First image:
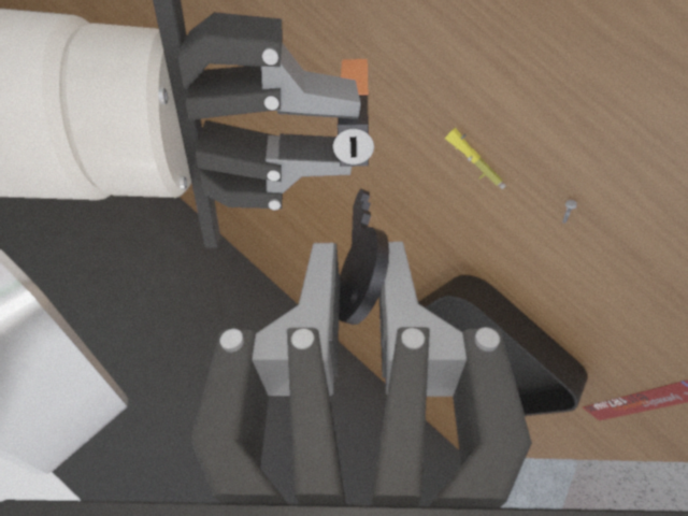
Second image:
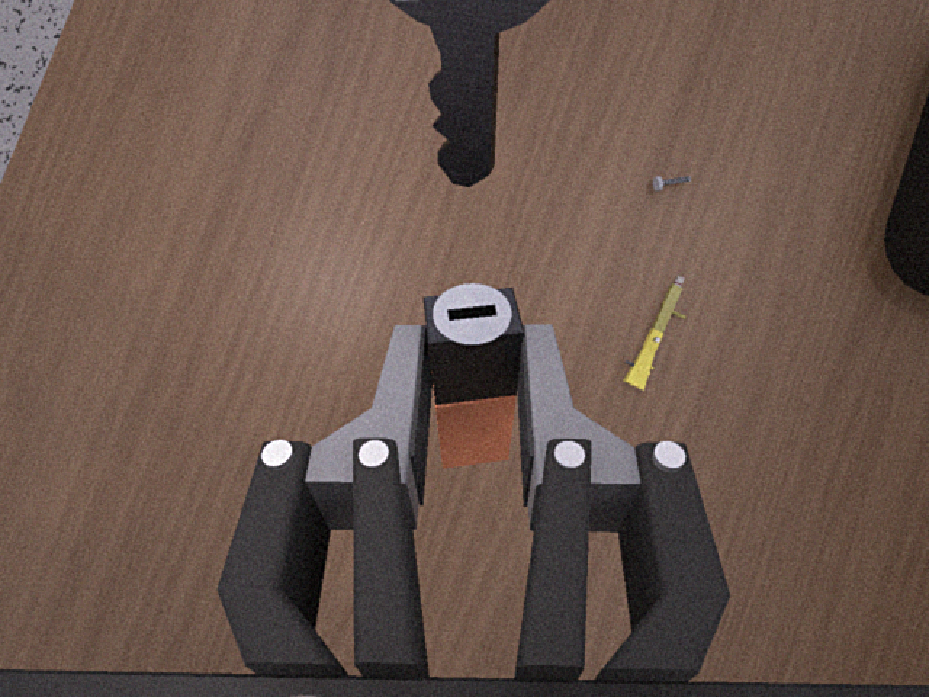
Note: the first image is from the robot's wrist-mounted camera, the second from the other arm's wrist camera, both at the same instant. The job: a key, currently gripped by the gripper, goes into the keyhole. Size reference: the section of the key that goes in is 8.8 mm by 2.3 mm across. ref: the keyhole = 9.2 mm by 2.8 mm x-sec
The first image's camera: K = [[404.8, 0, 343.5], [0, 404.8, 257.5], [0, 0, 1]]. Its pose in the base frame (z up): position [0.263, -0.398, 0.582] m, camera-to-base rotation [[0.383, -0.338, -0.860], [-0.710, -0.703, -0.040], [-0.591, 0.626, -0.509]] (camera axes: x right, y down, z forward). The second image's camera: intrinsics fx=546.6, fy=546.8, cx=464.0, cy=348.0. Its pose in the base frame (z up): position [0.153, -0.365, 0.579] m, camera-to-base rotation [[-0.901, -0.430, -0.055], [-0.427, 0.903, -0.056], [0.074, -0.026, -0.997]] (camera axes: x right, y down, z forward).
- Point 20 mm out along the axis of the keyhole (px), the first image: (352, 180)
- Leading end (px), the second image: (463, 181)
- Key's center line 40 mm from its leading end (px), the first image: (360, 291)
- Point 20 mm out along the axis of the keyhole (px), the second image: (471, 231)
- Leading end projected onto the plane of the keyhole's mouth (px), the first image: (361, 145)
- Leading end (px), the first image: (361, 192)
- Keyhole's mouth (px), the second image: (472, 312)
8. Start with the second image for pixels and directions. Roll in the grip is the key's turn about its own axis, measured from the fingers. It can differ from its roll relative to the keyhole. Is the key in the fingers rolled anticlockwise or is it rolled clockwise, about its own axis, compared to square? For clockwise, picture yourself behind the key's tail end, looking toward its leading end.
Clockwise
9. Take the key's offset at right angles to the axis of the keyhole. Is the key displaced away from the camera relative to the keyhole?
Yes
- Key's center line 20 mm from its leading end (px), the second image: (461, 43)
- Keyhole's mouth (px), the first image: (353, 147)
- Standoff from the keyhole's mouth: 27 mm
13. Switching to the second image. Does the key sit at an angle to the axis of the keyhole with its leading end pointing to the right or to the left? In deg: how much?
0°
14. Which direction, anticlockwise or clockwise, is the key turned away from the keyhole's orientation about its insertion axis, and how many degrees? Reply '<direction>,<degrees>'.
clockwise,27
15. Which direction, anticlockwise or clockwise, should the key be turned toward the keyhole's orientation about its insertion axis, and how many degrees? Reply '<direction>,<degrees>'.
anticlockwise,27
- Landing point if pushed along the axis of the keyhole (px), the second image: (465, 300)
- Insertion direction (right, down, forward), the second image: [0.01, 0.58, 0.81]
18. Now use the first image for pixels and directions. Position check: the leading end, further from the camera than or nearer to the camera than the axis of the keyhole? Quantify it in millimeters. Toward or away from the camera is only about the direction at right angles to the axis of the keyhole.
Nearer, 1 mm
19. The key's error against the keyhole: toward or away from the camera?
Toward
